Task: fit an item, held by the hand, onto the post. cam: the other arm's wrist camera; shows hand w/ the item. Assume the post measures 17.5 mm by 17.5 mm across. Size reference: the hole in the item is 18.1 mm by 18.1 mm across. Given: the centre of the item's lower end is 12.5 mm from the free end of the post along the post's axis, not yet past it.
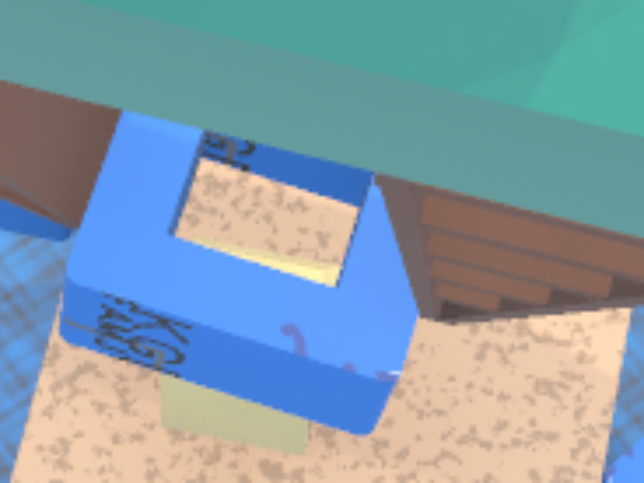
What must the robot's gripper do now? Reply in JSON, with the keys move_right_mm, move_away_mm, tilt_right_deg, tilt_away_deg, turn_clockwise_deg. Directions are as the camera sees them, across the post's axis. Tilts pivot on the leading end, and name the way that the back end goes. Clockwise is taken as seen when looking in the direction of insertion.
{"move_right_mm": -0.1, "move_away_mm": -1.0, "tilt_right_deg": -6, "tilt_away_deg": -2, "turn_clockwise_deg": -4}
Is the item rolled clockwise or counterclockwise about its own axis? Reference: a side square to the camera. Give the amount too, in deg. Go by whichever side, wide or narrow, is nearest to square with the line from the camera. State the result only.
Clockwise, 1.6 degrees
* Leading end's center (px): (257,251)
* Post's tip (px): (252,310)
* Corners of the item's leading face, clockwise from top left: (150,72), (451,167), (371,441), (53,339)
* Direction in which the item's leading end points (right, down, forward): [-0.09, 0.35, 0.93]
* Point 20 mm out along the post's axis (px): (258,226)
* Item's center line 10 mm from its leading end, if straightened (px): (260,206)
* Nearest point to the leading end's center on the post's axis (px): (255,259)
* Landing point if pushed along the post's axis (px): (254,303)
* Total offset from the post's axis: 1 mm
